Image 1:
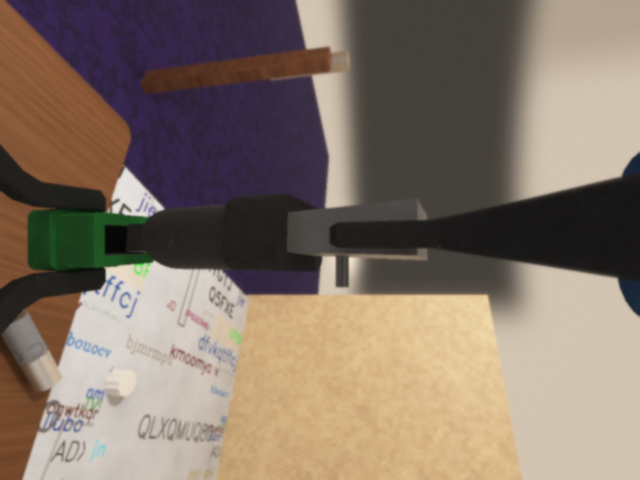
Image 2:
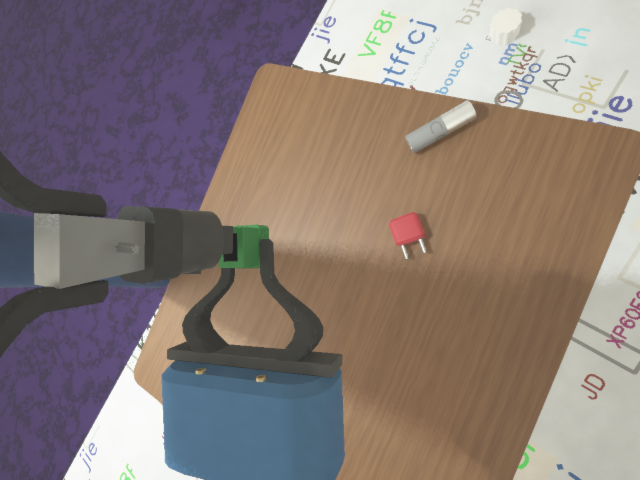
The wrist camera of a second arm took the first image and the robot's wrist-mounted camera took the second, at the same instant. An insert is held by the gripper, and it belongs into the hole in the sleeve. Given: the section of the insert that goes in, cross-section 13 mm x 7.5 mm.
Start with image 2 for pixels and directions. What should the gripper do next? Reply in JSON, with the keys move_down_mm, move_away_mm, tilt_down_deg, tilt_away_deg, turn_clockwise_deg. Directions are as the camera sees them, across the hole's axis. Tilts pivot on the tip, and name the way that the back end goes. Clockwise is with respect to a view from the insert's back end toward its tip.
{"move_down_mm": 4.1, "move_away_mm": 0.0, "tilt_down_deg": -2, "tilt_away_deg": -1, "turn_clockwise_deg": -6}
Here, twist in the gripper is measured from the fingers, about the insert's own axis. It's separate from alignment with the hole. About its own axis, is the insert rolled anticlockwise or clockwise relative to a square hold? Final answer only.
Clockwise
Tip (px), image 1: [145, 240]
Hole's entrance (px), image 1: [126, 239]
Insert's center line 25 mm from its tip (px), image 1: [214, 238]
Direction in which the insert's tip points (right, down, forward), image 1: [-0.93, 0.02, 0.37]
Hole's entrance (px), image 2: [230, 247]
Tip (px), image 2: [226, 239]
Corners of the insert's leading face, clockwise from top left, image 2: [221, 225], [233, 226], [232, 252], [220, 251]
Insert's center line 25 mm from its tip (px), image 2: [189, 241]
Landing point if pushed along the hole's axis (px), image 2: [229, 239]
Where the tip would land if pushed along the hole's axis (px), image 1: [138, 240]
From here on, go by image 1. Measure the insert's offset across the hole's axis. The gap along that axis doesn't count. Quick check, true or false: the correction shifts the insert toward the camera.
True
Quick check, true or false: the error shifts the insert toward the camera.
False
